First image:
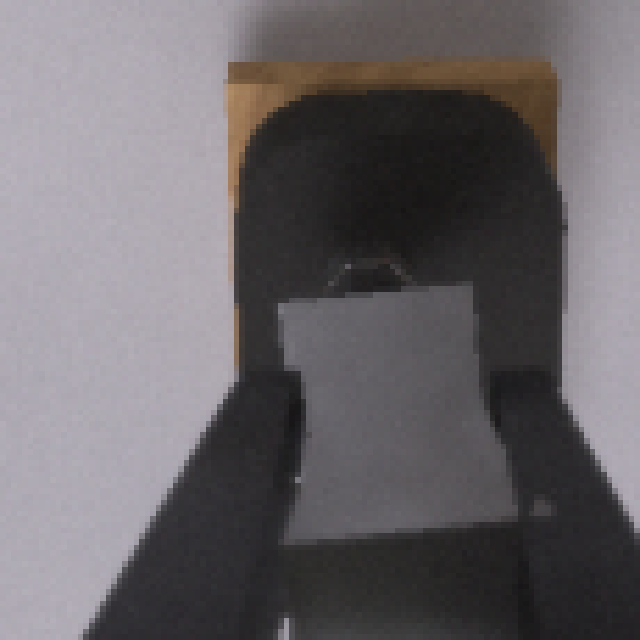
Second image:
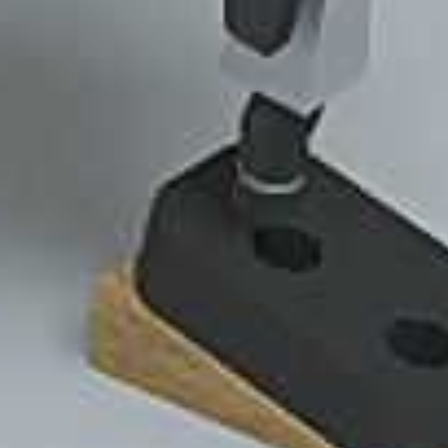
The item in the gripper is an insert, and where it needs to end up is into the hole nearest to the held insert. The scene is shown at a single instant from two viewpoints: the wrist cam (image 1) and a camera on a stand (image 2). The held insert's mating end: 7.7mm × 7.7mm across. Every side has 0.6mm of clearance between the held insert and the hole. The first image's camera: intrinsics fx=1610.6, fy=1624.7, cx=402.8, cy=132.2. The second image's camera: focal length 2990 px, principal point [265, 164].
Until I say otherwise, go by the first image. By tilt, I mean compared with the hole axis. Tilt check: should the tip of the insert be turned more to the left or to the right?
right

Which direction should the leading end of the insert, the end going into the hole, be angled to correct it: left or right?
right

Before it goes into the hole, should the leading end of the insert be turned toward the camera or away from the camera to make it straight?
toward

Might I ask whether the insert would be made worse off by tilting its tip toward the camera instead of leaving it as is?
No

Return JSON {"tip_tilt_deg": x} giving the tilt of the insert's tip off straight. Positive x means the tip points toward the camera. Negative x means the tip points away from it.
{"tip_tilt_deg": -5}

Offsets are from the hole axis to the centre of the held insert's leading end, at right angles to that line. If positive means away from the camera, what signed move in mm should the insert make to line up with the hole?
+4.8 mm

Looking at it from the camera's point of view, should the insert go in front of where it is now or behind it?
behind
